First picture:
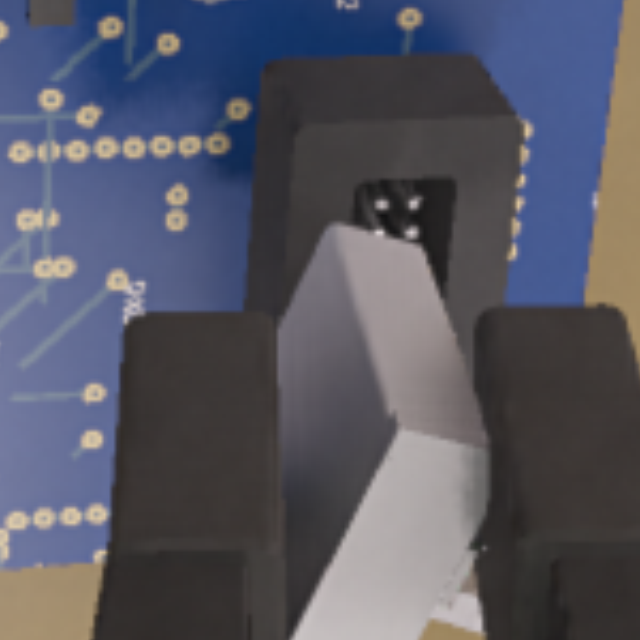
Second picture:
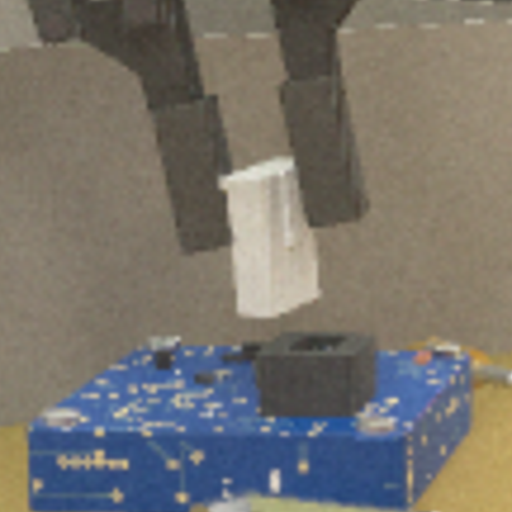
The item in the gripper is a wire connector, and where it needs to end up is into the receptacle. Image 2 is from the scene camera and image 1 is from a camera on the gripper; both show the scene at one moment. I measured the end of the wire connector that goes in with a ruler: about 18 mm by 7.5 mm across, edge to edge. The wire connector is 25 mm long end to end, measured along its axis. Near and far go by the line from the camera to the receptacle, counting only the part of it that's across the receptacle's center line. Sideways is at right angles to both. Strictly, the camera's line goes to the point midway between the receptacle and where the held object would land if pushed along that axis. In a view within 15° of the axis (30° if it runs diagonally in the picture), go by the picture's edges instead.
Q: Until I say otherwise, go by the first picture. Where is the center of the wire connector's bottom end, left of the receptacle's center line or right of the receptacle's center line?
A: Left
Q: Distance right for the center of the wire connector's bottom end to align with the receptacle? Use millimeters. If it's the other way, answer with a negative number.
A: 6
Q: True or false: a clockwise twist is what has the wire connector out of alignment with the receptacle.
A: True
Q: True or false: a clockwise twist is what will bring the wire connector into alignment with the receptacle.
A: False
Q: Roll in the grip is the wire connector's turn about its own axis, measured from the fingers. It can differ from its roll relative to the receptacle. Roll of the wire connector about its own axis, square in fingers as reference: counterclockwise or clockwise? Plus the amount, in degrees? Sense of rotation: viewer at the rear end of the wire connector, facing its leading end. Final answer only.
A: Clockwise, 23.0°
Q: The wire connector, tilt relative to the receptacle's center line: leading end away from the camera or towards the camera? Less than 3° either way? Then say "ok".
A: ok
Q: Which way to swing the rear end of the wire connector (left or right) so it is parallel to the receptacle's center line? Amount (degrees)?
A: Right, 5.3°
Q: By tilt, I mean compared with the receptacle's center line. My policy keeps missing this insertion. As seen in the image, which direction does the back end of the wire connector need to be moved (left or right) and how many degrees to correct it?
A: Right, 5.3 degrees
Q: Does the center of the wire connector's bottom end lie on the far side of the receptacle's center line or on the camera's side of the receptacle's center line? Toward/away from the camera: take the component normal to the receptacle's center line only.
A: Camera's side
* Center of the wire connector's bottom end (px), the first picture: [327, 334]
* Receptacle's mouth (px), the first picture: [396, 288]
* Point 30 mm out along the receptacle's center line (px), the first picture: [520, 522]
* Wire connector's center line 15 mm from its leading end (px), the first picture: [365, 464]
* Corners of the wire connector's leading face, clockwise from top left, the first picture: [329, 218], [425, 245], [326, 444], [232, 421]
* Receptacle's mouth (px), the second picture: [317, 343]
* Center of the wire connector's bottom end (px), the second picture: [279, 307]
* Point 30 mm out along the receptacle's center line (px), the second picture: [315, 177]
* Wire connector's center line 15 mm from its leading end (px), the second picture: [271, 225]
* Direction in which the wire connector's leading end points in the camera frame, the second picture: [0.06, 0.96, 0.28]
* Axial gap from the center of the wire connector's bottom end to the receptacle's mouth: 6 mm
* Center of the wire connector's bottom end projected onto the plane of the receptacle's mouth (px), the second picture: [280, 342]
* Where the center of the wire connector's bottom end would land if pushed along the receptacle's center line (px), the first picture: [306, 289]
